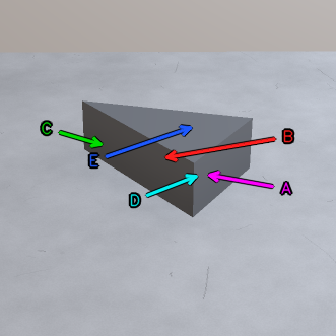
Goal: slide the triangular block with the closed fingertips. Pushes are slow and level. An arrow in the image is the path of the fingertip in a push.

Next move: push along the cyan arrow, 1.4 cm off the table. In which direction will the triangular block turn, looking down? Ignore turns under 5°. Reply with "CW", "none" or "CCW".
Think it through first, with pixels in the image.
The push goes from (147, 195) to (195, 176).
In the image, it goes mostly right.
The center of mass is at (174, 151). Projected to the push's height, it's at (173, 157).
The push's line passes below the center of mass.
Pushing right, below the center of mass, turns it counterclockwise.
Answer: CCW
